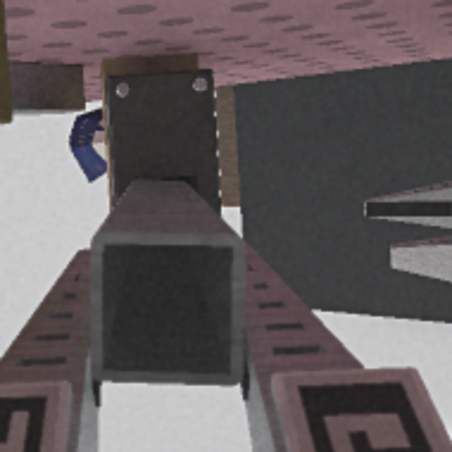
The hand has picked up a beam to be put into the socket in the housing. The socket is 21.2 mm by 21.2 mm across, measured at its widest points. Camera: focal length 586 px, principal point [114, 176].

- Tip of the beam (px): [158, 208]
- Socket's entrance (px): [170, 206]
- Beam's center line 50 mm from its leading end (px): [160, 226]
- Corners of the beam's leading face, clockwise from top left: [131, 179], [187, 180], [186, 236], [130, 235]
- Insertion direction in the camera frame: [-0.04, -0.05, 1.00]
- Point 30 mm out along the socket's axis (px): [183, 216]
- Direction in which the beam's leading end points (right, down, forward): [0.07, -0.04, 1.00]
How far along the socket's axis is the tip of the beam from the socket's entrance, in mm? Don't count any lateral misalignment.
Can't tell exactly when looking along the axis: about 0 to 16 mm. A side view would help.
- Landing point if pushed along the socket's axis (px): [157, 207]
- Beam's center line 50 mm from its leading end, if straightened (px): [180, 227]
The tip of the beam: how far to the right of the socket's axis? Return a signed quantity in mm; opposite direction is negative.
-4.6
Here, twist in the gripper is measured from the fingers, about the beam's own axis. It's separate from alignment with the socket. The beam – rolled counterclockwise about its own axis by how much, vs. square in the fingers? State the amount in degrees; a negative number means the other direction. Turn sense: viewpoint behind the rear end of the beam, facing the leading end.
-4
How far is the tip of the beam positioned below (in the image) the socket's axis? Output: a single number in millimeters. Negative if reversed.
0.3
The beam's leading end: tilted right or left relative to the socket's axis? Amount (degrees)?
Right, 6 degrees
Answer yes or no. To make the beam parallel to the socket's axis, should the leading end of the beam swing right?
No
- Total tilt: 6 degrees
